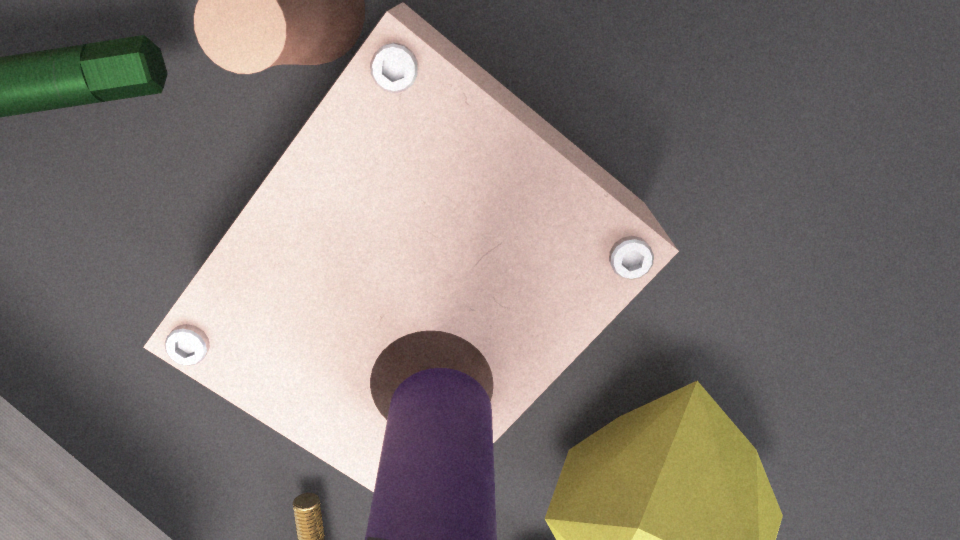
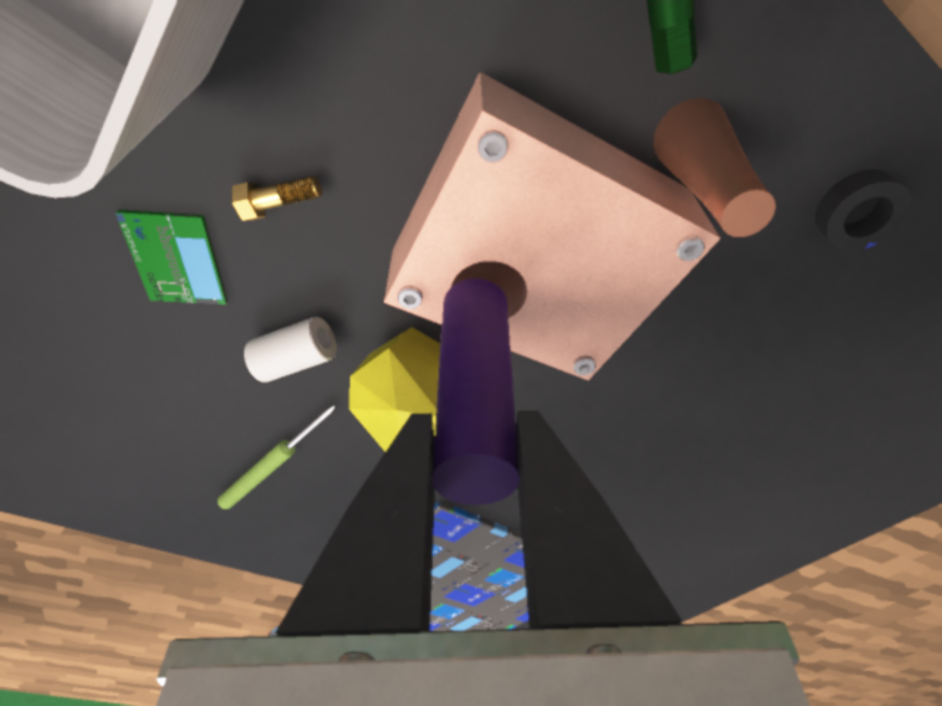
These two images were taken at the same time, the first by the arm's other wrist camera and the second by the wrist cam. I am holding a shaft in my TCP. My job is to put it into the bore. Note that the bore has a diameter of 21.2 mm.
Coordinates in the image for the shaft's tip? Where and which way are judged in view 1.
(440, 412)
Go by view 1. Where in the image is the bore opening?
(431, 385)
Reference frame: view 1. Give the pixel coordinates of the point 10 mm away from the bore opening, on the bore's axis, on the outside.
(428, 418)
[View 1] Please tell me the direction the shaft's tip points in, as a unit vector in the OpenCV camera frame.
[-0.01, -0.39, 0.92]
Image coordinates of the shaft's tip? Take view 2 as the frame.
(475, 304)
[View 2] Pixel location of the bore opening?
(488, 293)
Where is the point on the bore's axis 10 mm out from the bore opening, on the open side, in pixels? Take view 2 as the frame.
(489, 316)
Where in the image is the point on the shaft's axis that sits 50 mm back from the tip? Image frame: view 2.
(475, 452)
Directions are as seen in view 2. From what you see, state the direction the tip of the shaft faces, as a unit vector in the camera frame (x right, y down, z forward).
[-0.01, -0.69, 0.73]
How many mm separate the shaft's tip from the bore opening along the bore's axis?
2.0 mm
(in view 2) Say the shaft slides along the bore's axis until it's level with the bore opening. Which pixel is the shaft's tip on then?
(475, 300)
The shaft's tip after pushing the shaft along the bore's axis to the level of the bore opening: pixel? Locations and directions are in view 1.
(441, 406)
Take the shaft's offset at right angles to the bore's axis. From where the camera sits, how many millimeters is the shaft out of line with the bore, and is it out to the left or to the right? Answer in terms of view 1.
1.9 mm, to the right
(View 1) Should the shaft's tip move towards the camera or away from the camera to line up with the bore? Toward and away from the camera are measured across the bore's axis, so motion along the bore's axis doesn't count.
Towards
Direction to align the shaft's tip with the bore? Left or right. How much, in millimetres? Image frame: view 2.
Right, 3.8 mm
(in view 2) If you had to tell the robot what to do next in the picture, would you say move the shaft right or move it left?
I'd say move it right.
